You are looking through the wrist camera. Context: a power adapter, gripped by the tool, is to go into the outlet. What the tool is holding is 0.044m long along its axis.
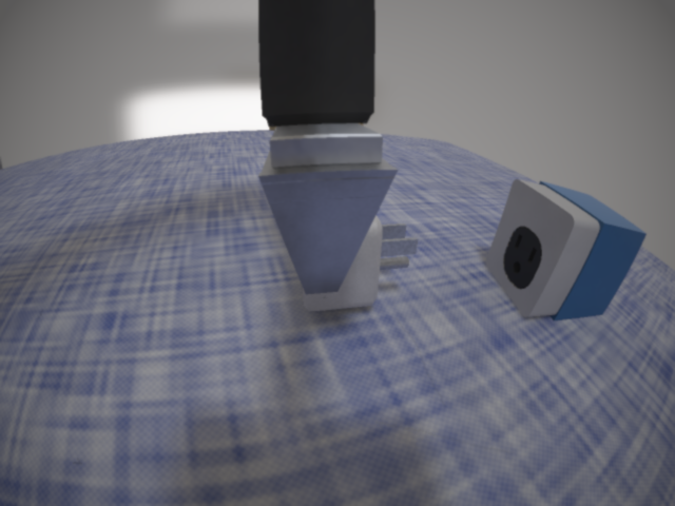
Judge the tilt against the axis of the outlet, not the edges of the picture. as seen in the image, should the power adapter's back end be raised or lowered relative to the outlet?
it should be raised.
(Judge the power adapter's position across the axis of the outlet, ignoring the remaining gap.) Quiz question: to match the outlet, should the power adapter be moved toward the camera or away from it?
Away from it
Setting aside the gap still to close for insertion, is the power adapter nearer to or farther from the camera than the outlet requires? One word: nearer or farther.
nearer
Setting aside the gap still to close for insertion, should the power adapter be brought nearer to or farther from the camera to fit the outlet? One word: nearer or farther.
farther
